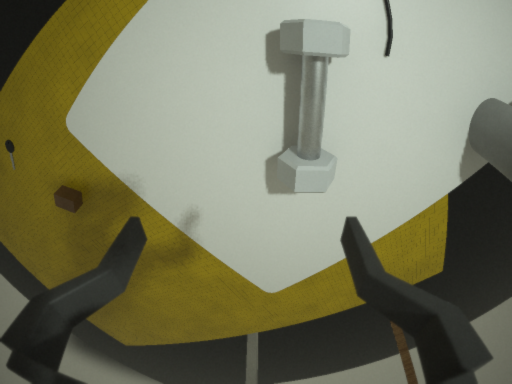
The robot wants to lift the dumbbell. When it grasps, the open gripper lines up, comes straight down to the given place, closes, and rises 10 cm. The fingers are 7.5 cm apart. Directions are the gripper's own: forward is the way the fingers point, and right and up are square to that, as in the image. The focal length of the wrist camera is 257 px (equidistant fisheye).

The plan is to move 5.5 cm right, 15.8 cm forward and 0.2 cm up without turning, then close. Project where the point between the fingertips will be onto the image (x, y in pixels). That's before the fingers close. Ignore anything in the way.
(313, 107)

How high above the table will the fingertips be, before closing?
3.5 cm

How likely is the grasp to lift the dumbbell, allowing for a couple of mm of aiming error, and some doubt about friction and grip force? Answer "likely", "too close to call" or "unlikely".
unlikely
